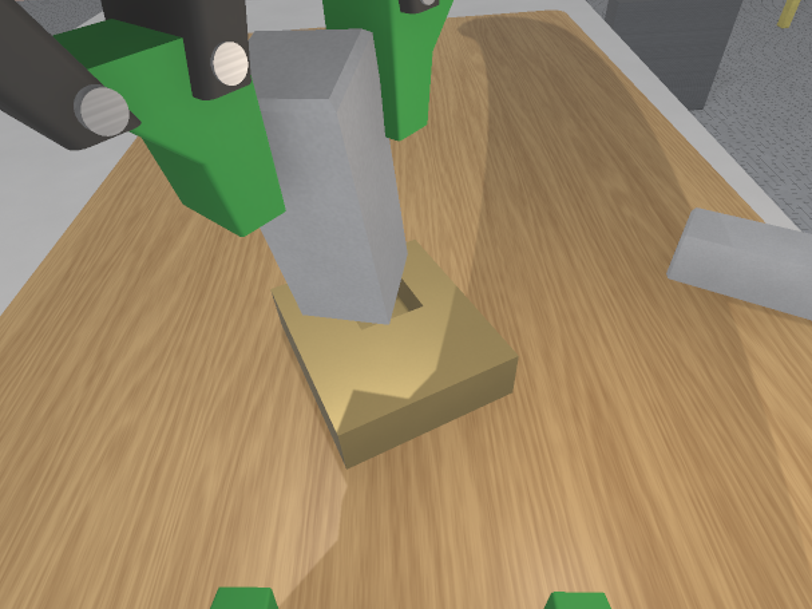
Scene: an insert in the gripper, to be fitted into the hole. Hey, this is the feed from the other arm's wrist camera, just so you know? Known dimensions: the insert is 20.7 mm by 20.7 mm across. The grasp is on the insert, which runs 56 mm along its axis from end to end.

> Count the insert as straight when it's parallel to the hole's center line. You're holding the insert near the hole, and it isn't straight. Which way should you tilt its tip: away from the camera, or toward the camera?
toward
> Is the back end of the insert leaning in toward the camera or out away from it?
toward
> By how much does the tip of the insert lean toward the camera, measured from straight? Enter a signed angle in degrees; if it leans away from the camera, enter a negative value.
-10°
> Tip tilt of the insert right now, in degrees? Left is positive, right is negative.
-5°
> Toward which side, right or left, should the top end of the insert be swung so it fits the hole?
right
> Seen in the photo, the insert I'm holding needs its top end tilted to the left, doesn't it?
No
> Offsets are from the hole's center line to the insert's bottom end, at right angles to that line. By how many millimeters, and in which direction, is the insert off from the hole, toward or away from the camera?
37.2 mm toward the camera
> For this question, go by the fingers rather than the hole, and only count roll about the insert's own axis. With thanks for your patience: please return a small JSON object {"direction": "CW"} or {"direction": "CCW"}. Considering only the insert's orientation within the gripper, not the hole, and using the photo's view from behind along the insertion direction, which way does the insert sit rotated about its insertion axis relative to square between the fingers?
{"direction": "CCW"}
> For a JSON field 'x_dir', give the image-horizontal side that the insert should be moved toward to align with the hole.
right
